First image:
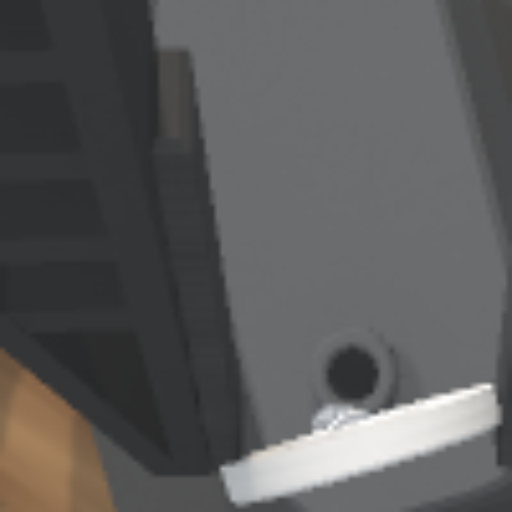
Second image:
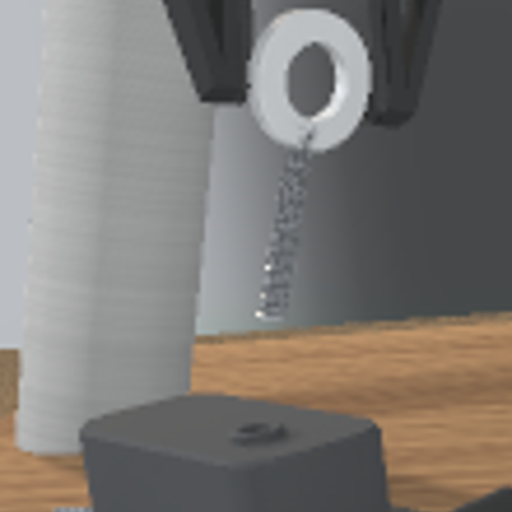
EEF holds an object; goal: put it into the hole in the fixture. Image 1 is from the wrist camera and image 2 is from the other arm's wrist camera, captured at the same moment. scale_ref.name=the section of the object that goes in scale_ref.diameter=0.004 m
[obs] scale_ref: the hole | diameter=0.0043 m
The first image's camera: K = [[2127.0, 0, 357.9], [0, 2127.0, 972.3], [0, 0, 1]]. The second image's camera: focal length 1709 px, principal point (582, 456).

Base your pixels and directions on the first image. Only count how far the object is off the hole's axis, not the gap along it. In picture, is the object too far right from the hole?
Yes
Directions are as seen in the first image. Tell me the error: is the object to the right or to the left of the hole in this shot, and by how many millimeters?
To the right, 2.5 millimeters
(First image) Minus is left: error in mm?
2.5 mm
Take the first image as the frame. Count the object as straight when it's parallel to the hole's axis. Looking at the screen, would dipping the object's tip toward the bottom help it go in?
Yes
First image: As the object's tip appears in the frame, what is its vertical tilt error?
Tip tilted up
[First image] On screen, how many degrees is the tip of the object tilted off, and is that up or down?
2.4°, up
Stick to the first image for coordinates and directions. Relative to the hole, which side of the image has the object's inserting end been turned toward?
Left
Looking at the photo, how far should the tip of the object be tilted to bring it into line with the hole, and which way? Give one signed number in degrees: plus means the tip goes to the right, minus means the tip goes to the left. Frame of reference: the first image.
17.2°
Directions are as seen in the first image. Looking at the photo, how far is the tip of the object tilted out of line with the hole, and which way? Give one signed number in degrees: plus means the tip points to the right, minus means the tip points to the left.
-17.2°
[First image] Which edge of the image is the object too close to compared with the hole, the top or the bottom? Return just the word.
bottom
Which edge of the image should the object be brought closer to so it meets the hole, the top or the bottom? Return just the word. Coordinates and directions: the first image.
top
